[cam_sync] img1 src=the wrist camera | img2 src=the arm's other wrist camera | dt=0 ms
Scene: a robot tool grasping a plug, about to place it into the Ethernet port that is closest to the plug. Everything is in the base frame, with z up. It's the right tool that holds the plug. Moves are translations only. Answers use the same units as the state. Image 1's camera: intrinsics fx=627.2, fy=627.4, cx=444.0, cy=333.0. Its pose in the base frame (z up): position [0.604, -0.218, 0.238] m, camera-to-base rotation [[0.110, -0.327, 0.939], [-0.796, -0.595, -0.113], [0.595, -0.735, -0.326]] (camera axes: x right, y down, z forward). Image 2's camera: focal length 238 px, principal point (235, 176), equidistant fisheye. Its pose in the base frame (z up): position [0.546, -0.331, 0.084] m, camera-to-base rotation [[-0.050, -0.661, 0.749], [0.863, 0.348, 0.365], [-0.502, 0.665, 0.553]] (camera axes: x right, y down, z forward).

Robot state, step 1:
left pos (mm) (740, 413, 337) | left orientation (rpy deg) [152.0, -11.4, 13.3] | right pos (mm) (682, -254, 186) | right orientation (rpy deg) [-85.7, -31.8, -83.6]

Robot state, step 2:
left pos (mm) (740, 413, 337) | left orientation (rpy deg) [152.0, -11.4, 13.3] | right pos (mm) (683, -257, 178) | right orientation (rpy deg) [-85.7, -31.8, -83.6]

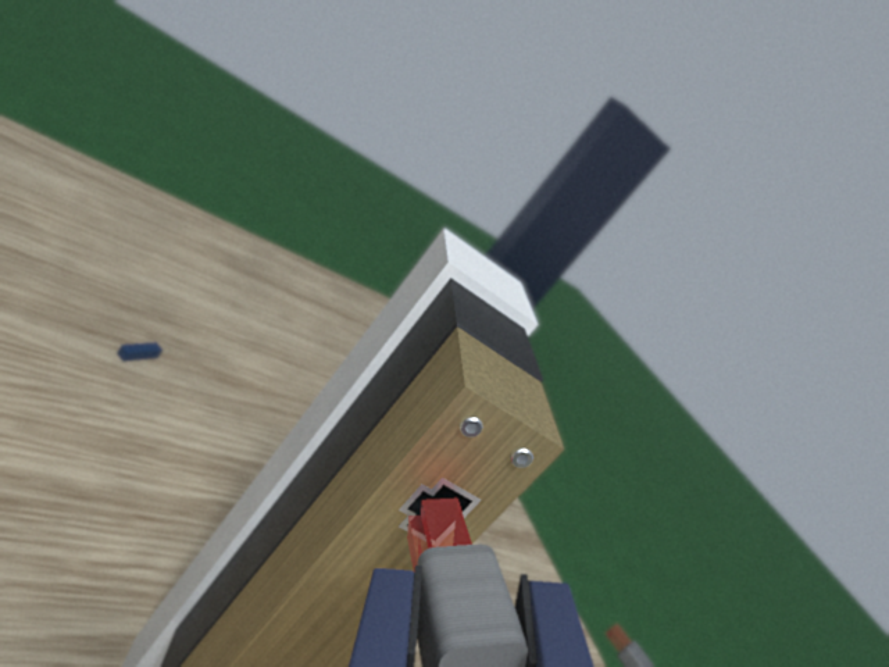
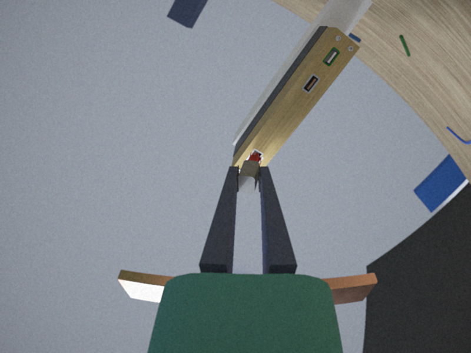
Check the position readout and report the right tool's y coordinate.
-257
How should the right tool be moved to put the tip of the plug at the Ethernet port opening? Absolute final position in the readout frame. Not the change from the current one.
(685, -257, 179)
